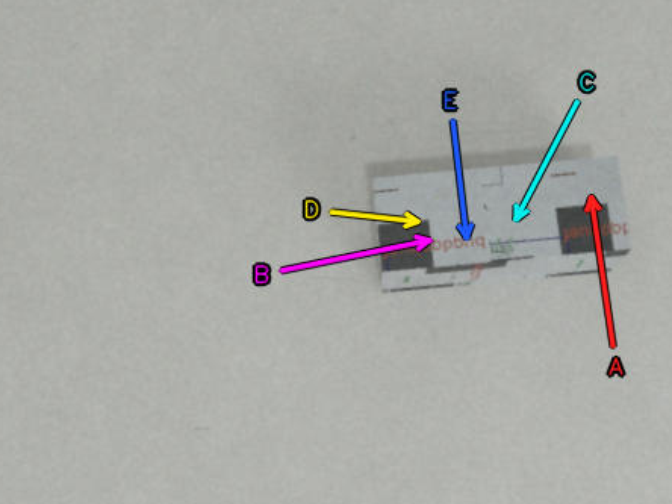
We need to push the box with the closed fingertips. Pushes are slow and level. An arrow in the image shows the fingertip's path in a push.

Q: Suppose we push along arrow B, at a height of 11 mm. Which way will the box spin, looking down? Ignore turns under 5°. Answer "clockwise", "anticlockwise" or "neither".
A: neither

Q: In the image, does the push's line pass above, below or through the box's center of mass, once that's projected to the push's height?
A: Through it

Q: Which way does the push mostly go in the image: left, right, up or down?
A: right
